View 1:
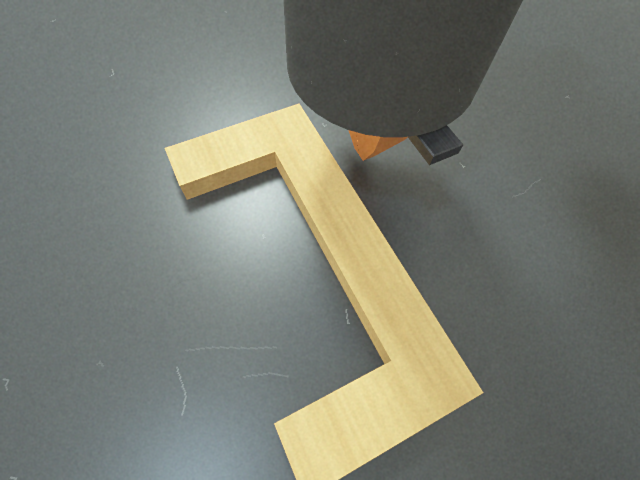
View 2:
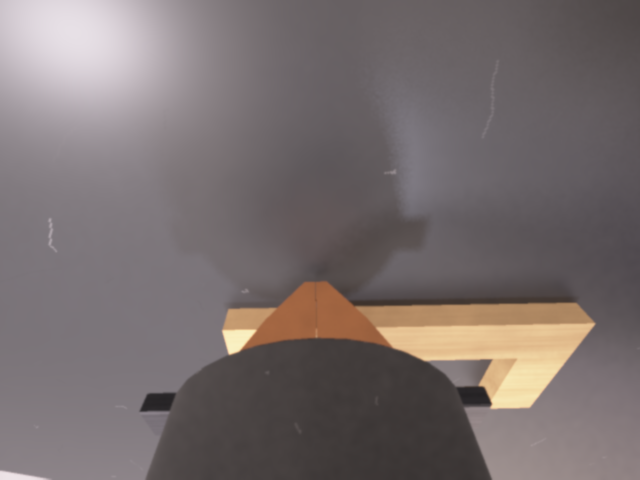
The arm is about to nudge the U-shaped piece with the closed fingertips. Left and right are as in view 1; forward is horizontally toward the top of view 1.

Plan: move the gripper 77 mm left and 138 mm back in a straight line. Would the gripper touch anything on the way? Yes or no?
Yes
